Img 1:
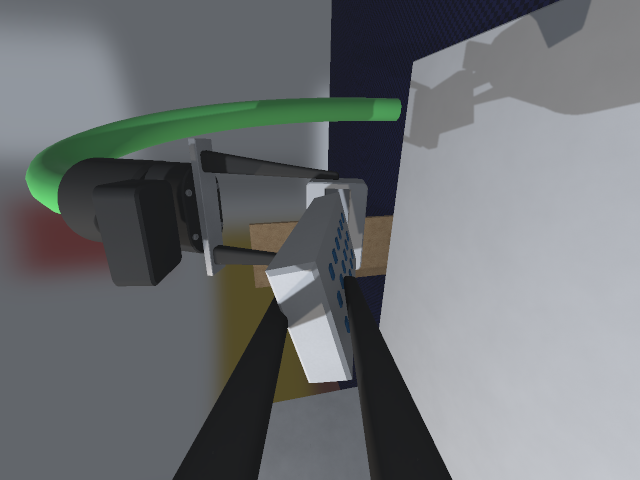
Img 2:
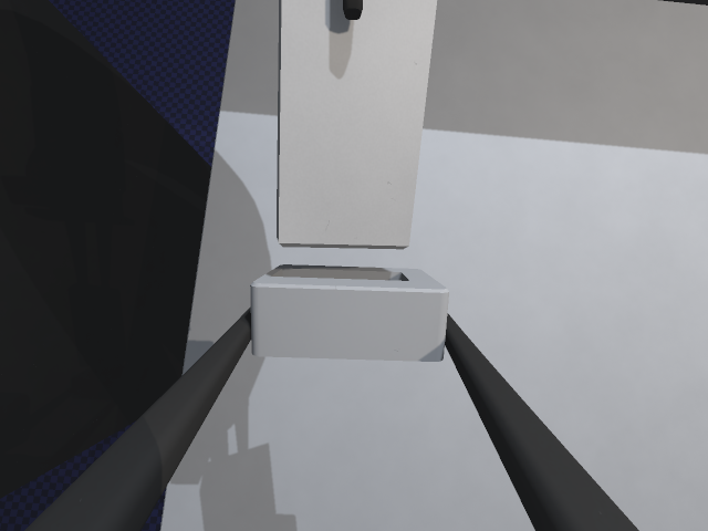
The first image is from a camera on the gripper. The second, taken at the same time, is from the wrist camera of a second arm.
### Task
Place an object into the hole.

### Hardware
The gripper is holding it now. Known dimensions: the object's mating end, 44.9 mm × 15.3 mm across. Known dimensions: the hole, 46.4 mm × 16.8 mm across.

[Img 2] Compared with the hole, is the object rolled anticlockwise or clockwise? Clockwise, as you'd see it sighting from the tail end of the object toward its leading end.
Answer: Anticlockwise

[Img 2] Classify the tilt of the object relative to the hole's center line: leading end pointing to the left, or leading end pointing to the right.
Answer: Left

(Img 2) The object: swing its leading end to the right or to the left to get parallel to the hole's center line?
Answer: Right

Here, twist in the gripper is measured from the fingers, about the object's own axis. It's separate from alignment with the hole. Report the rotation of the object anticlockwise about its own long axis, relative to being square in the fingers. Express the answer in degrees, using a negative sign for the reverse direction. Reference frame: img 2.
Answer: 17

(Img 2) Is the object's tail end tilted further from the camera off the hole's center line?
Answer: No

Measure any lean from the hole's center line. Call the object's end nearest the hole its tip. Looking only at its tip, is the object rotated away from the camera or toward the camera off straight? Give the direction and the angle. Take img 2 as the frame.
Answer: Away from the camera, 4°
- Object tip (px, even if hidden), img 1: (336, 228)
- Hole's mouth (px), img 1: (336, 223)
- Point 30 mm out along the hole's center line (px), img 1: (335, 239)
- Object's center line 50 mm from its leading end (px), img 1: (326, 266)
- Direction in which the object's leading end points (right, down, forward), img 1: [0.14, -0.38, 0.91]
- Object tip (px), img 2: (342, 245)
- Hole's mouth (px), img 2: (341, 274)
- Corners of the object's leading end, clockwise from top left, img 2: (280, 240), (389, 243), (403, 249), (282, 246)
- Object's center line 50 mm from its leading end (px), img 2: (351, 89)
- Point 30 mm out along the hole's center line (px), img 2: (343, 188)
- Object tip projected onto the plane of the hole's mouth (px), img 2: (341, 274)
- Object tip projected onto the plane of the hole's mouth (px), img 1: (336, 223)
